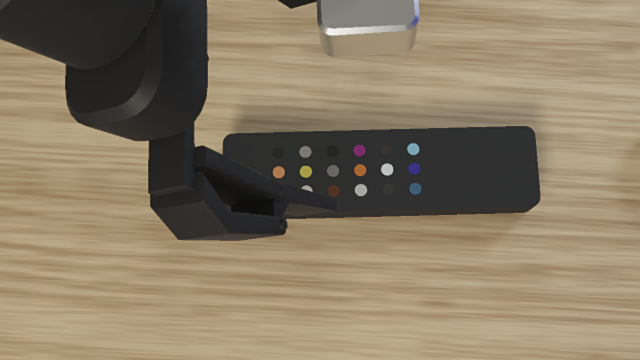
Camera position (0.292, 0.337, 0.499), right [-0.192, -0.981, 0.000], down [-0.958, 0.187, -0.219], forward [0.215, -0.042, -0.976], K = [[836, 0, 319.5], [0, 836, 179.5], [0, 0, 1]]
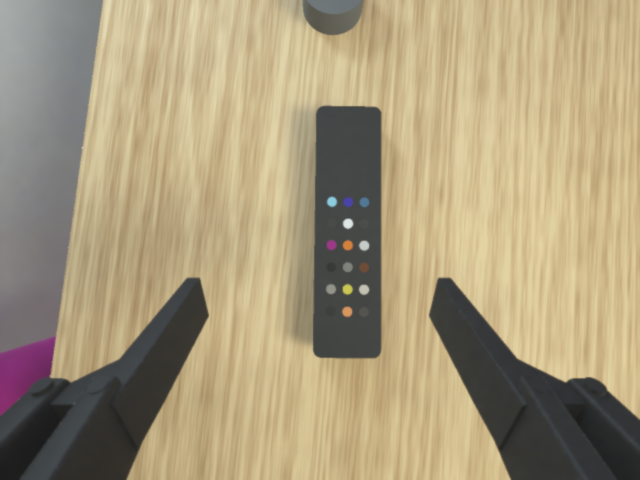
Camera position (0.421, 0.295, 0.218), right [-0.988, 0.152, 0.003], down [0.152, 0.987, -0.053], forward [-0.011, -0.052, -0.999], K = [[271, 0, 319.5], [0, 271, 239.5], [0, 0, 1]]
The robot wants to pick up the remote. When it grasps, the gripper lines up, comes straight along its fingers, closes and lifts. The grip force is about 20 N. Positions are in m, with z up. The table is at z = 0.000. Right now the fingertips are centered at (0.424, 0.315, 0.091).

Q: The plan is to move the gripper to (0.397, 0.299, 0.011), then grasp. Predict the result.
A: It's held firmly, and lifts cleanly.

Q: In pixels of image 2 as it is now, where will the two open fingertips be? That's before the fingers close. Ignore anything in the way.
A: (281, 255) and (420, 255)

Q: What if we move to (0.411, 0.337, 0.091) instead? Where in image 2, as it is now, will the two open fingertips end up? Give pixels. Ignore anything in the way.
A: (238, 341) and (467, 341)

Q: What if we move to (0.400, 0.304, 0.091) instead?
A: (252, 266) and (478, 266)

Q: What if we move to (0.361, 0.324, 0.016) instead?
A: (332, 280) and (475, 280)
